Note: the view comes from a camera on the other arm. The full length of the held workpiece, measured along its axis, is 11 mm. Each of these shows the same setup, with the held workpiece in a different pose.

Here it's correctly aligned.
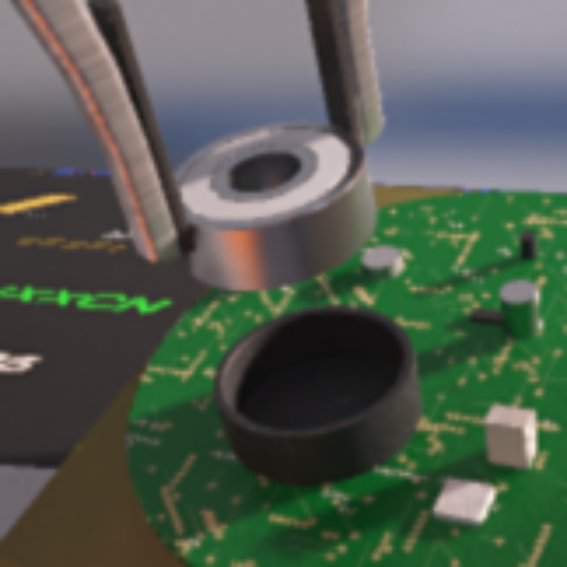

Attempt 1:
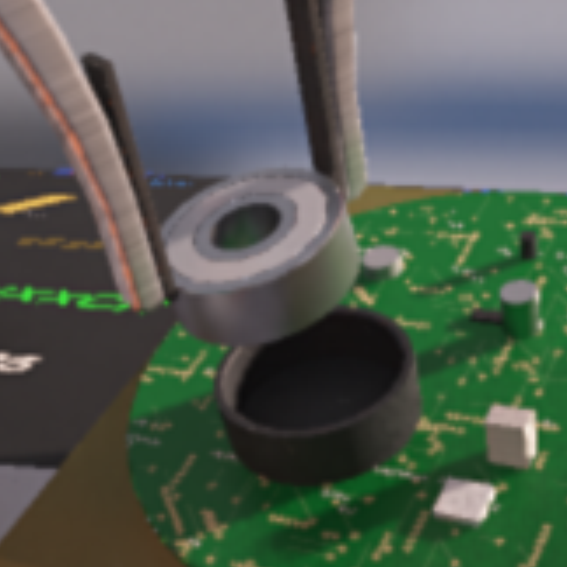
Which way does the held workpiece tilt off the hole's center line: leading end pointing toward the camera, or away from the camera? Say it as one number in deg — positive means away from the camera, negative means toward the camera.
2
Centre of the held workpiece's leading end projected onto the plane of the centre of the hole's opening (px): (291, 376)

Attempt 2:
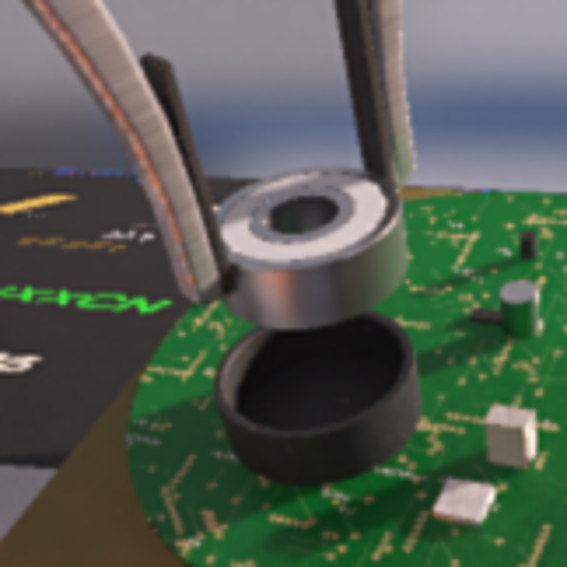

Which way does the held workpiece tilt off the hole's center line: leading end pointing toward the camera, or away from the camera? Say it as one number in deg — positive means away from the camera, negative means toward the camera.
-1
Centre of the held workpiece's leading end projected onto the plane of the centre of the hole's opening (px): (333, 359)

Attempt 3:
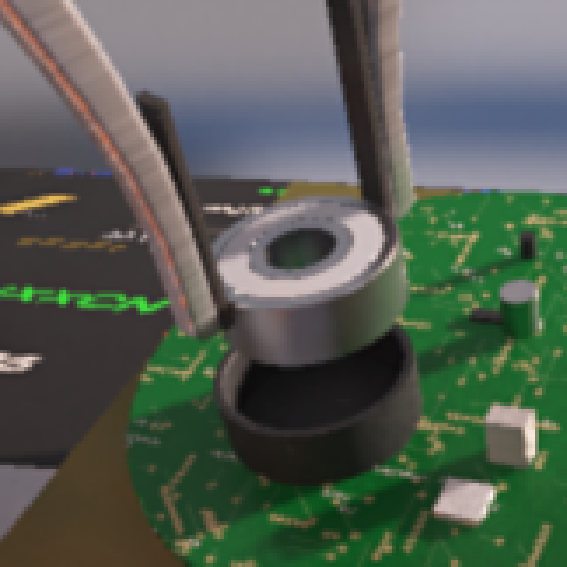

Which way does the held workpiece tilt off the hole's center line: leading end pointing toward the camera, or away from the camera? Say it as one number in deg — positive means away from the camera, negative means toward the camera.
0
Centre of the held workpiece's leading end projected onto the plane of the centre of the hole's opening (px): (329, 376)

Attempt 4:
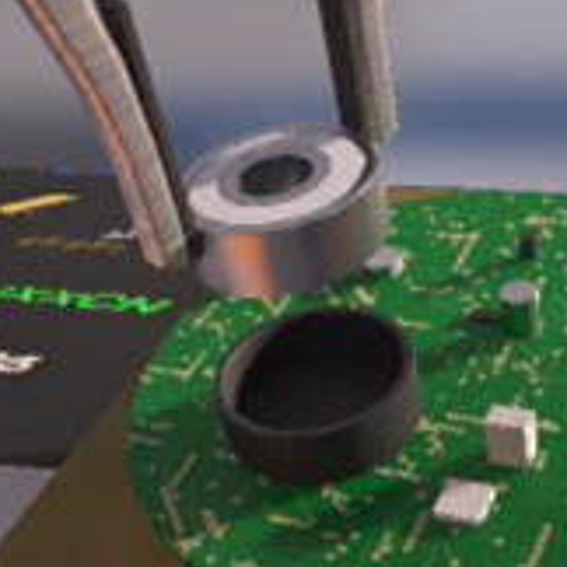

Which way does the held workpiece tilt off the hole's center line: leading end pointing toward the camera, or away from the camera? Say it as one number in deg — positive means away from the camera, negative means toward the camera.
0
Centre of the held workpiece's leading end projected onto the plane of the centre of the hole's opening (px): (323, 380)

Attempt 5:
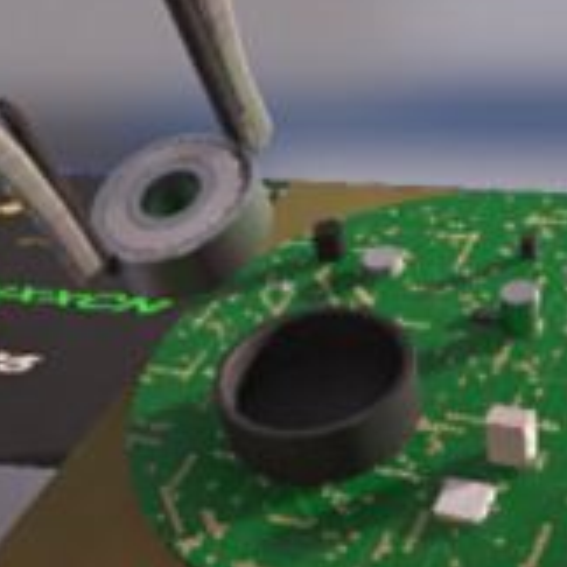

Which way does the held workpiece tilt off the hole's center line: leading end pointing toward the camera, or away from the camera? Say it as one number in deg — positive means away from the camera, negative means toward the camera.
11
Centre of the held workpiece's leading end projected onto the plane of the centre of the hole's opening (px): (212, 300)

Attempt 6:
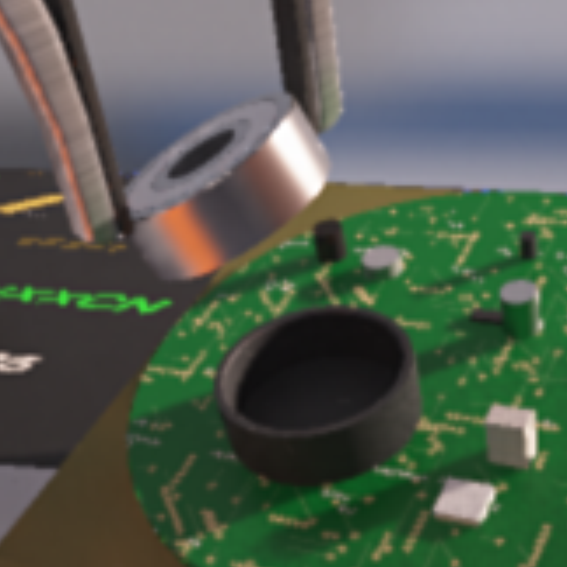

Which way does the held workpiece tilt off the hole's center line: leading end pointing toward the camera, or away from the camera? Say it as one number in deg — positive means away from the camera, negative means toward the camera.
-10
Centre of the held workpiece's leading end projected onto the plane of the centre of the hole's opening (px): (287, 389)

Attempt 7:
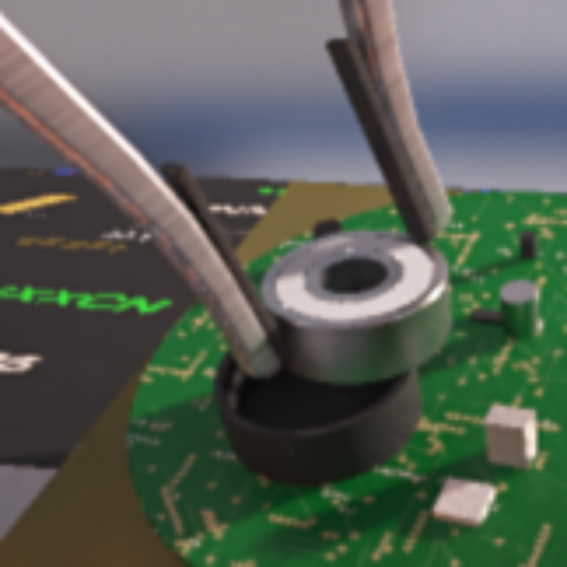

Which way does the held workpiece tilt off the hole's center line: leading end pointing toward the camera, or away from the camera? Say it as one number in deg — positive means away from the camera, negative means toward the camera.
-3
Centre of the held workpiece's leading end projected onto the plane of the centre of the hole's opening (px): (364, 349)
